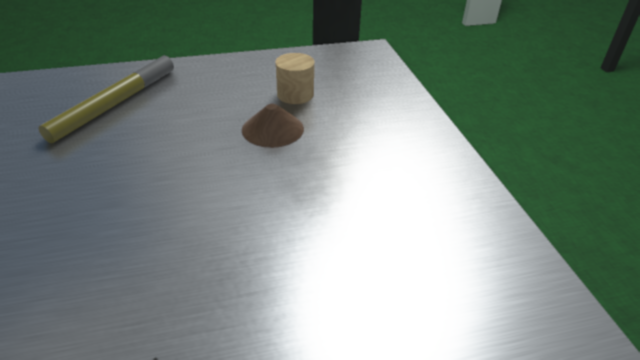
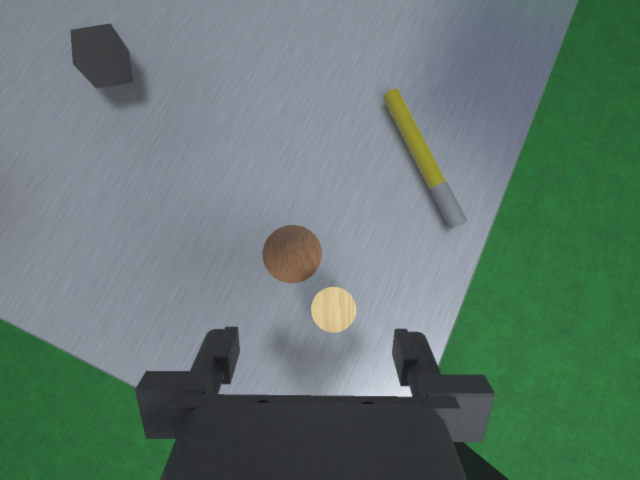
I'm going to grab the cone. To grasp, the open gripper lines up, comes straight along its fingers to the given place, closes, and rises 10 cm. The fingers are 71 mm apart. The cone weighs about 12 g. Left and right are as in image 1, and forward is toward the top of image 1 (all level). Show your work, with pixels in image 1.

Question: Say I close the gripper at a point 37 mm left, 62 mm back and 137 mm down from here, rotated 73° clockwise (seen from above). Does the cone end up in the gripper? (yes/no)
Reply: Open fingertips: [245, 141] and [300, 102]
Their height above the table: 11 mm
Way in: clear.
The fingers overlap it by 10 mm from their tips.
They meet a corner or a slope.
That's too steep for friction to hold.
Answer: no
